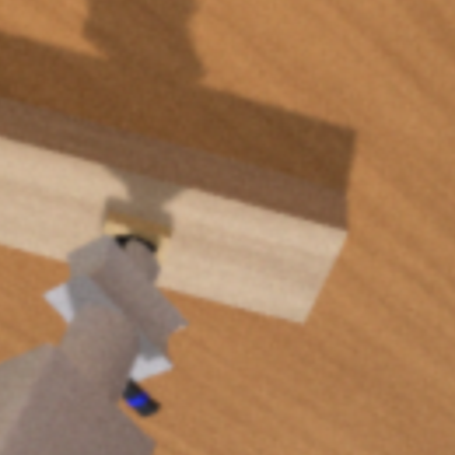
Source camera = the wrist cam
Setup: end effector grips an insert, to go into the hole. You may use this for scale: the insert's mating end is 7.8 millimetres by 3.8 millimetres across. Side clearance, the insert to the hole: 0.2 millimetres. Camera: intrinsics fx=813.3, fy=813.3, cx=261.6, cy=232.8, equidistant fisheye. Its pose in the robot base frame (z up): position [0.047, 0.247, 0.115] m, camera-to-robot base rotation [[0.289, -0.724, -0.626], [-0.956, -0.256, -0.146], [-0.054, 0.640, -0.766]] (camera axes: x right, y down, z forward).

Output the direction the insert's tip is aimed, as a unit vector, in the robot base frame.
[0.01, -0.14, -0.99]
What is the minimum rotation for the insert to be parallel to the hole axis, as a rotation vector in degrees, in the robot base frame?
[8, 0, 0]
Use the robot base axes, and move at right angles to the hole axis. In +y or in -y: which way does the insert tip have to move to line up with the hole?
+y
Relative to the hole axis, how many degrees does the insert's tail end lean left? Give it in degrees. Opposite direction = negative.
8
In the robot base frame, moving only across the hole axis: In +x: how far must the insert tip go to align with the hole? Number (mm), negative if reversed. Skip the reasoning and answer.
0
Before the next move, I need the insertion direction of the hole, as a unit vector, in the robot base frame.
[0.00, 0.00, -1.00]
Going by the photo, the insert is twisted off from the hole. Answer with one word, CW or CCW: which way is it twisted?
CW
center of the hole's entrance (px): (134,245)
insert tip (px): (144,256)
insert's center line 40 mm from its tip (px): (56,444)
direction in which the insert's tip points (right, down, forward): [0.19, -0.60, 0.77]
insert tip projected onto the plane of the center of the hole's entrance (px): (146,248)
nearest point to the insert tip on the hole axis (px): (132,253)
